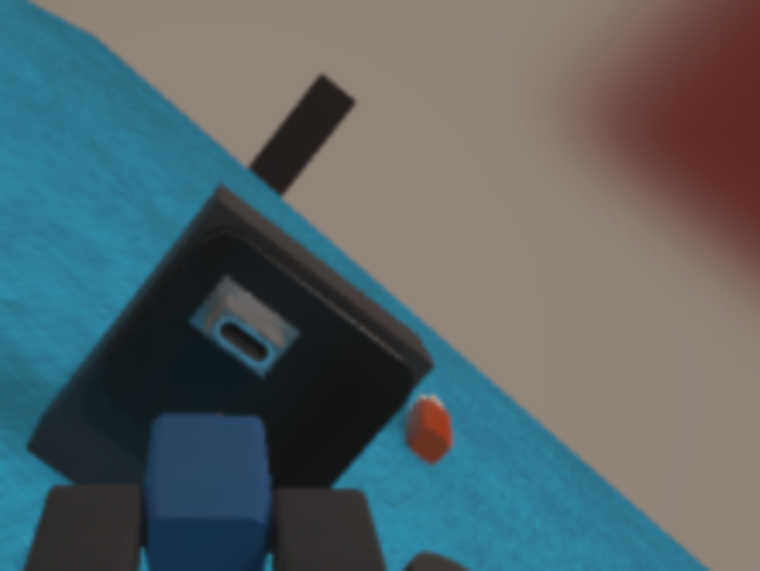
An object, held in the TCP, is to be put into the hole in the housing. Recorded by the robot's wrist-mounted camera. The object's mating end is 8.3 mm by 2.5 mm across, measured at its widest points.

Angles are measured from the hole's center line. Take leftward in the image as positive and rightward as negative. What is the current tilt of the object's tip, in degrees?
1.6°
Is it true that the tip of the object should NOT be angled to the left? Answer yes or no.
yes
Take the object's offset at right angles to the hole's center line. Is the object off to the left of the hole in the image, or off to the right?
It's off to the left.
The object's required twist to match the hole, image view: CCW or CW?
CW
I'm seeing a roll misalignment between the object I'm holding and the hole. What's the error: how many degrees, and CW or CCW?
36.5° CCW
